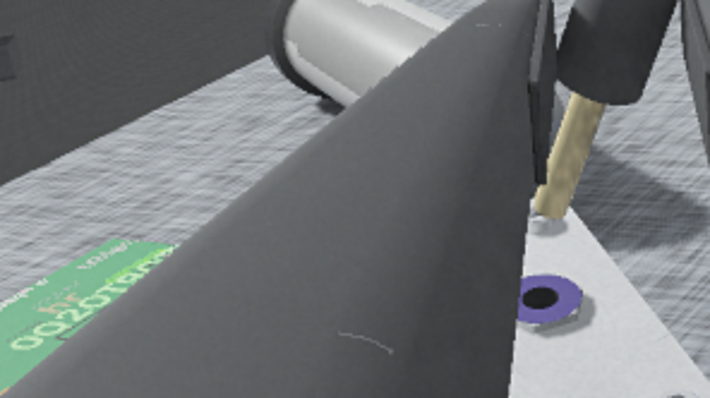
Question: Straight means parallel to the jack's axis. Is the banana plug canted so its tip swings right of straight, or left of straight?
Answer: Left
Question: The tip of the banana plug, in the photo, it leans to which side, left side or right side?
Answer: left
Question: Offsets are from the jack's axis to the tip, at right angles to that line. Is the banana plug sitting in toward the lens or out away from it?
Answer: in
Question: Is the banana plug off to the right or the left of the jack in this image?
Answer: The right
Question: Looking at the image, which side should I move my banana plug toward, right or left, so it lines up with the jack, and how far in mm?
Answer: Left, 1.9 mm
